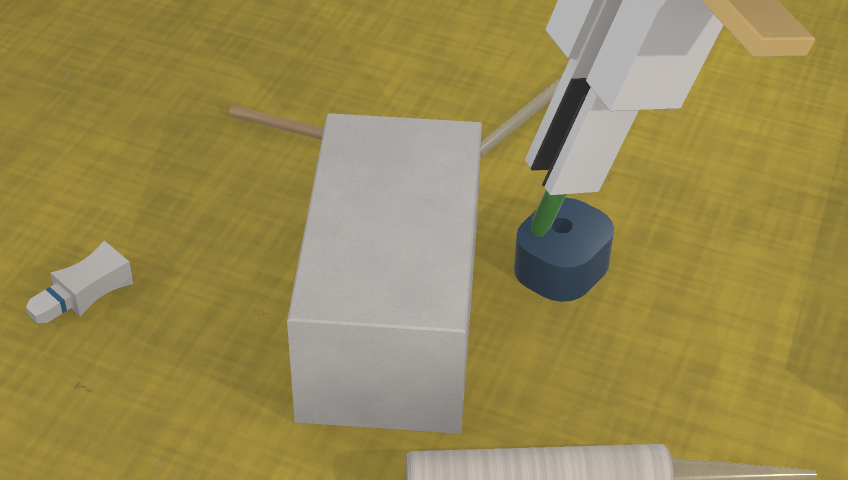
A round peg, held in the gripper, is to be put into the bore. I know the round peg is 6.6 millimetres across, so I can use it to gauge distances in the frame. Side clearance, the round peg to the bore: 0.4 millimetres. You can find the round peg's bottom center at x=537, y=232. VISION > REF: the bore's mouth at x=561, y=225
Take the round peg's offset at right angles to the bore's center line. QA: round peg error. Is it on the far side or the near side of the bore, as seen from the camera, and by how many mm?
Near side, 5 mm
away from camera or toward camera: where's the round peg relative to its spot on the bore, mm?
toward camera, 5 mm
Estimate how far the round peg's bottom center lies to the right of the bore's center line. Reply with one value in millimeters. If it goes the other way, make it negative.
-8
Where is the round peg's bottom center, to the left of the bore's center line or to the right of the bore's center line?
left
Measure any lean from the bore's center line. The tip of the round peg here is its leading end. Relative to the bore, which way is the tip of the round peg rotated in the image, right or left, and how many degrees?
Left, 16 degrees
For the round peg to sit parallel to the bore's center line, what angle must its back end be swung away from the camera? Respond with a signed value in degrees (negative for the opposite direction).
-7
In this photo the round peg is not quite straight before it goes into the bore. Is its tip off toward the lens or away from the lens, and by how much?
Toward the lens, 7°
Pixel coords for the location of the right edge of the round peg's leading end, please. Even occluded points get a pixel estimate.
x=543, y=234
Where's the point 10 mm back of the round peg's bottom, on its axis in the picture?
x=548, y=209
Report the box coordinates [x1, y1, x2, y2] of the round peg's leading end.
[530, 227, 543, 236]
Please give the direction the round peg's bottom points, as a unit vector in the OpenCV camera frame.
[-0.30, 0.73, 0.61]
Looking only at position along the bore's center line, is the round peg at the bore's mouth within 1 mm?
yes
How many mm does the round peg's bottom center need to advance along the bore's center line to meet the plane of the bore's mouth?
1 mm
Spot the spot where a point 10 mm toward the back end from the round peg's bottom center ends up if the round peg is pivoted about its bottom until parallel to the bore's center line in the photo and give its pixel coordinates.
x=539, y=209
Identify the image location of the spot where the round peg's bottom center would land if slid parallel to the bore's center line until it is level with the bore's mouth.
x=537, y=233
